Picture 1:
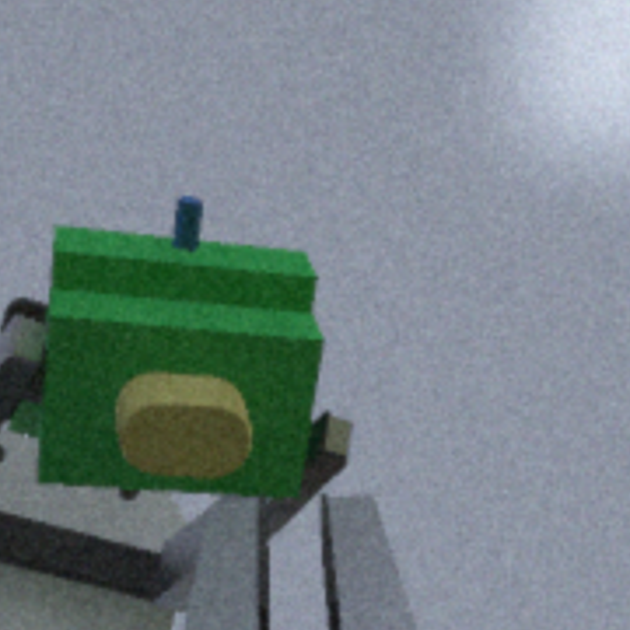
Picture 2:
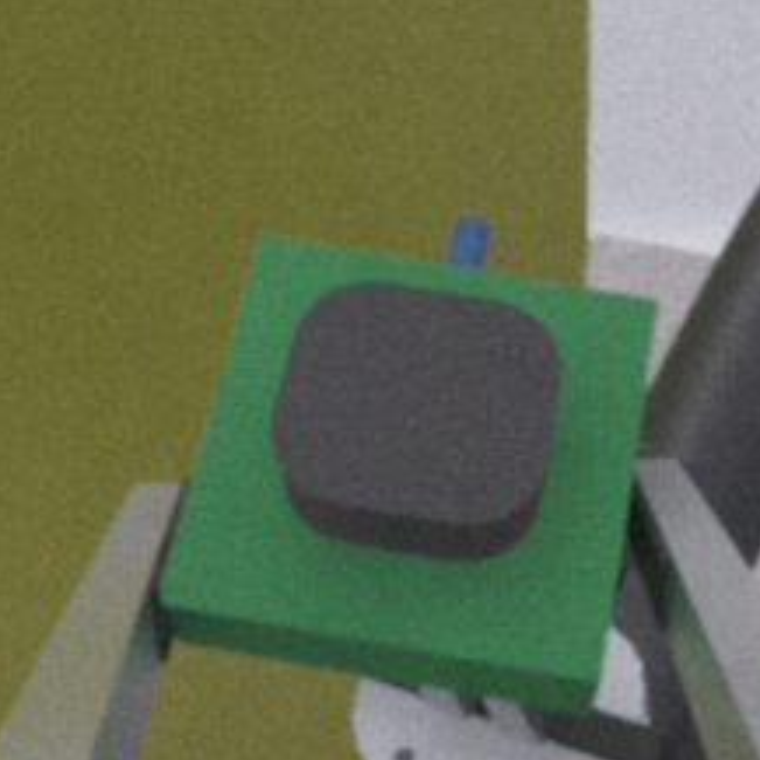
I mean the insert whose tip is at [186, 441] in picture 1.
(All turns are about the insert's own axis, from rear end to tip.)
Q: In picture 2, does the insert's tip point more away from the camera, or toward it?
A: Away
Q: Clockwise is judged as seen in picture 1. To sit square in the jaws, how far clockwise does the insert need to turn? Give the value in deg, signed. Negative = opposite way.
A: 14.0
